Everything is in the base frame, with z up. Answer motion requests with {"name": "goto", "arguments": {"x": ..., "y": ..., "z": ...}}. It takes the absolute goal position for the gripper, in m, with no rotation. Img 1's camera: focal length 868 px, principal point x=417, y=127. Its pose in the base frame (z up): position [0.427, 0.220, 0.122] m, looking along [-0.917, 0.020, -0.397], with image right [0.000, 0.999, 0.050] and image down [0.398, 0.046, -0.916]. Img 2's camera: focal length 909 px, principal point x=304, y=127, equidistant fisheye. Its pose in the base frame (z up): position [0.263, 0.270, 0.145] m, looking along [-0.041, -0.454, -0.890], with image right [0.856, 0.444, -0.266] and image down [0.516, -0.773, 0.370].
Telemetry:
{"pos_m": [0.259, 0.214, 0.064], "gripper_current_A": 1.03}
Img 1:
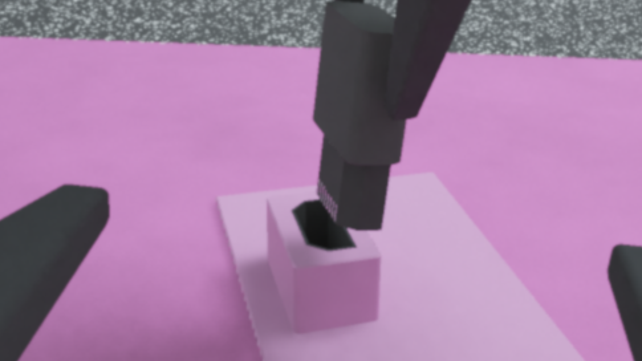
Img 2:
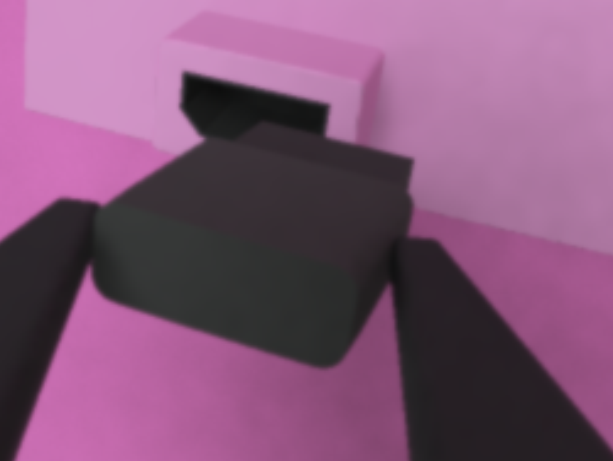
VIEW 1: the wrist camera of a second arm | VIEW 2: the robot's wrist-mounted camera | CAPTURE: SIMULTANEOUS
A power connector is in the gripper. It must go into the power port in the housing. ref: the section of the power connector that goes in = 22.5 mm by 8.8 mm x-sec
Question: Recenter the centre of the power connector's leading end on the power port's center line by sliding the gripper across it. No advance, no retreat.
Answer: {"name": "goto", "arguments": {"x": 0.244, "y": 0.207, "z": 0.064}}

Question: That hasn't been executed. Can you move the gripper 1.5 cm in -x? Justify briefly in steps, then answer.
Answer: Now at [0.259, 0.214, 0.064]
Move by [-0.015, 0.000, 0.000]
x: 0.259 - 0.015 = 0.244
y: 0.214 + 0.000 = 0.214
z: 0.064 + 0.000 = 0.064
Answer: {"name": "goto", "arguments": {"x": 0.244, "y": 0.214, "z": 0.064}}
